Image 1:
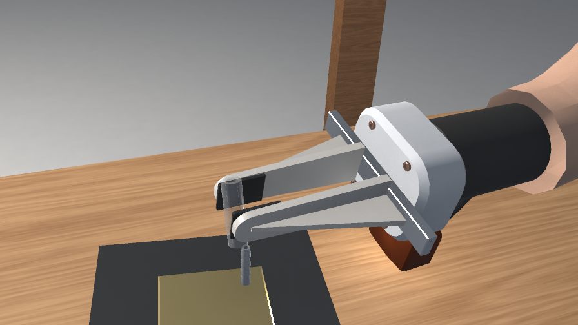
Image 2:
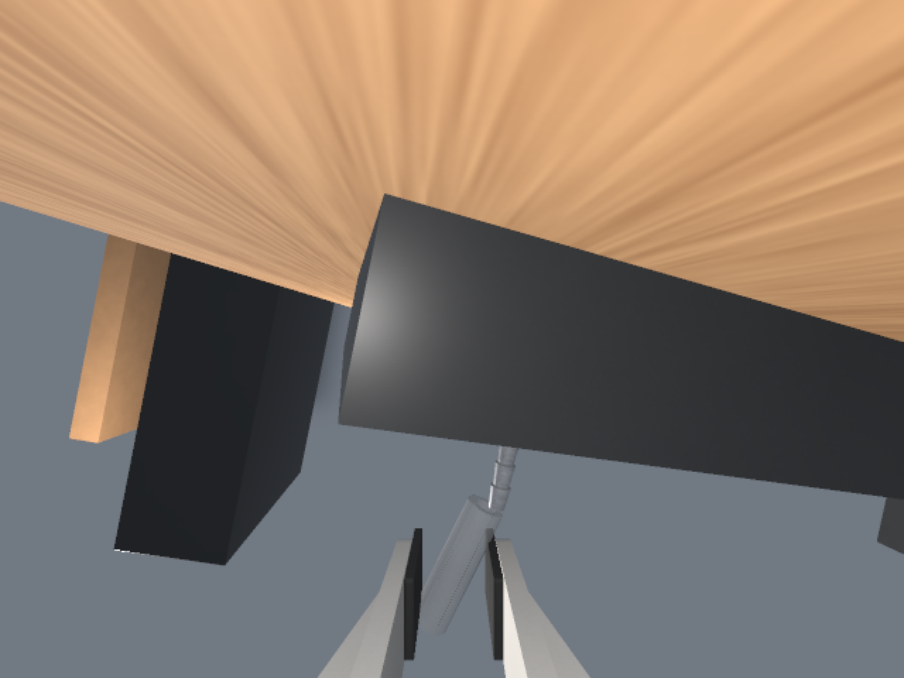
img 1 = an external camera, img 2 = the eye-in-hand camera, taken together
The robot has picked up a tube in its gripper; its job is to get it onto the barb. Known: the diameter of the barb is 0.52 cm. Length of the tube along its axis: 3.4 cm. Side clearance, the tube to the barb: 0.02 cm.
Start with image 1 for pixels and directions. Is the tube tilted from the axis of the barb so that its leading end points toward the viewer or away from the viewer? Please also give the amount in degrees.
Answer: 13 degrees toward
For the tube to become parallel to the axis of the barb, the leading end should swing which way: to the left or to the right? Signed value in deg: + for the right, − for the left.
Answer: -6
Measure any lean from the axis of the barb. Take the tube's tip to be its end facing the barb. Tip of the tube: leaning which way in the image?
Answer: Right
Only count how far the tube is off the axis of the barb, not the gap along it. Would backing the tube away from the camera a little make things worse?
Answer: Yes
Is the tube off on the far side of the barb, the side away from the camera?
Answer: Yes
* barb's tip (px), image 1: (245, 247)
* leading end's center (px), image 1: (238, 244)
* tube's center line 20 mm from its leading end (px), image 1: (234, 207)
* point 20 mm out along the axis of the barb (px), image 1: (246, 215)
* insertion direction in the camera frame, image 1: [-0.05, 0.85, 0.53]
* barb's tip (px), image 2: (496, 507)
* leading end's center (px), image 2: (485, 505)
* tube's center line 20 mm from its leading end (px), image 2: (452, 572)
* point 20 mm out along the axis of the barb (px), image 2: (480, 583)
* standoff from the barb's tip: 1.3 mm
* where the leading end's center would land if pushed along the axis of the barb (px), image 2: (486, 500)
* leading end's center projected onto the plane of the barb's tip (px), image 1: (238, 246)
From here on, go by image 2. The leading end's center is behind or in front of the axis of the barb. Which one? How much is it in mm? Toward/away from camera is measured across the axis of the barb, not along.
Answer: 2.6 mm behind
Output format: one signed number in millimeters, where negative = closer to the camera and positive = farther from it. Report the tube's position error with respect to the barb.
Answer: 2.6
